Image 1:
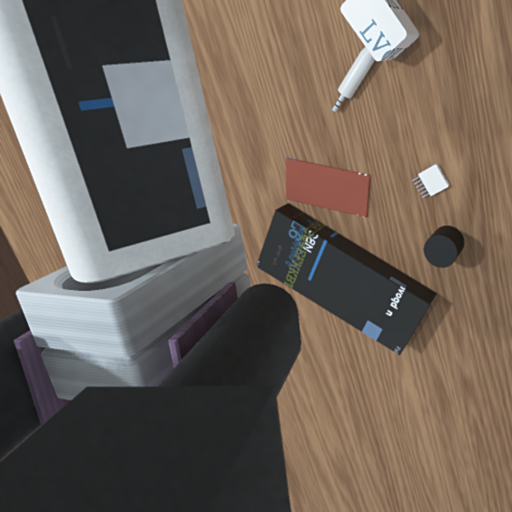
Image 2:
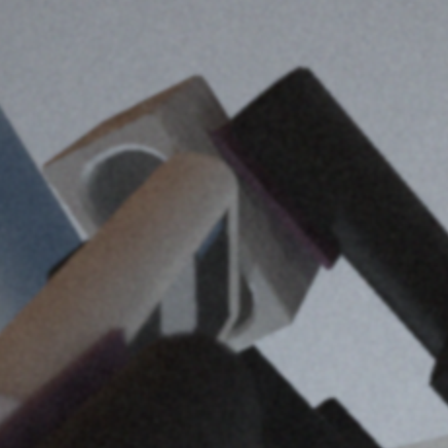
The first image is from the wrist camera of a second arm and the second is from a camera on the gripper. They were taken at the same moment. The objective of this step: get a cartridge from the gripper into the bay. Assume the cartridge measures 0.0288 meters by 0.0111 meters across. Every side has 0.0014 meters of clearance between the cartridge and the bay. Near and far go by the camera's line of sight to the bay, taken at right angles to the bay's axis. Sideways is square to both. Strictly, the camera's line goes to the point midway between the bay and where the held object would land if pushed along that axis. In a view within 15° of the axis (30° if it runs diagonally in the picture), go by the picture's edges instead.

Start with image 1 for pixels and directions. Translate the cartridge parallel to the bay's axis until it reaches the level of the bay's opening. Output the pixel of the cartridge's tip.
(160, 256)
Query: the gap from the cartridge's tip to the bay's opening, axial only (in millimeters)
0.6
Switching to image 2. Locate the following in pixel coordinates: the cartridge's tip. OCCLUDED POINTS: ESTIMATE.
(200, 244)
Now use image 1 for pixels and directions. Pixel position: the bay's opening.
(143, 252)
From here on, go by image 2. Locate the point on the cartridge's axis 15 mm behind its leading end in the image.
(168, 289)
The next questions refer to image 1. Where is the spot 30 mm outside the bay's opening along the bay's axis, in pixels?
(99, 92)
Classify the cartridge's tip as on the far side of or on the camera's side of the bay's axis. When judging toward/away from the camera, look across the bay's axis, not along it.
camera's side
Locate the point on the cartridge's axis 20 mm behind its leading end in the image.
(128, 149)
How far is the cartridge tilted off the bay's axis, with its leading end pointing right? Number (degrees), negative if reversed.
2
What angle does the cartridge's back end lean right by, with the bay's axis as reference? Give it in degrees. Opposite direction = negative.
-2
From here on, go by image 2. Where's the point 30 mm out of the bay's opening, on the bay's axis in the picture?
(92, 341)
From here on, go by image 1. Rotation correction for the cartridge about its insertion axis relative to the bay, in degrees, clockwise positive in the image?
-33
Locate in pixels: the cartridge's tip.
(159, 253)
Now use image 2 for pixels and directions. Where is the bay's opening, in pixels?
(170, 249)
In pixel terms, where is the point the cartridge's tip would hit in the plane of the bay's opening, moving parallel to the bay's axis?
(202, 242)
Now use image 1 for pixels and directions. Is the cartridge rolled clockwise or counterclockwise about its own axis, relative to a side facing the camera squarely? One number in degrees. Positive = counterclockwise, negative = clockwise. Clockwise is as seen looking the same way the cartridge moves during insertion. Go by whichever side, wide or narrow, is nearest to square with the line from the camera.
14
